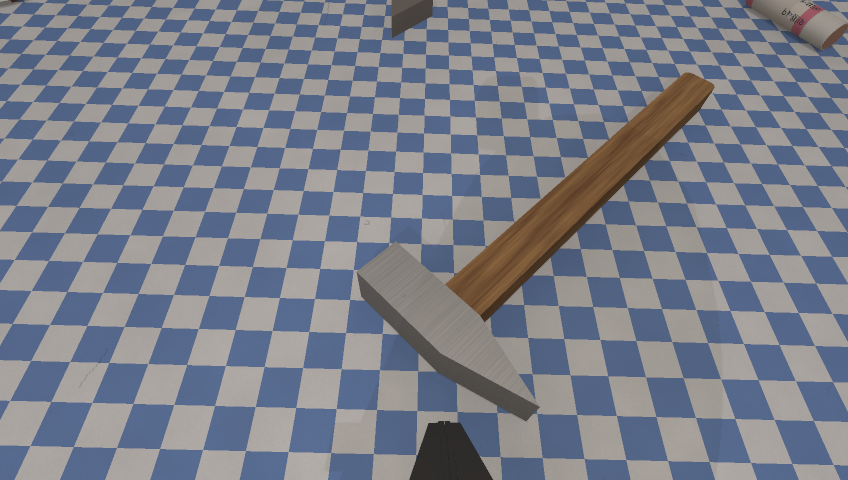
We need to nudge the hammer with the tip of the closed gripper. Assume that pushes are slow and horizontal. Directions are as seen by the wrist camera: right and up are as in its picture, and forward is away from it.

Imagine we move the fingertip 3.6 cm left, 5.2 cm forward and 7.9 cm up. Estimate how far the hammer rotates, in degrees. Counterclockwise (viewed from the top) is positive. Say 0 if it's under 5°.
-15

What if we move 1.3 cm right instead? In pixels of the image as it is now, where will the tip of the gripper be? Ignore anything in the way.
(478, 433)

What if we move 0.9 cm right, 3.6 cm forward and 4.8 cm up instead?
(459, 292)
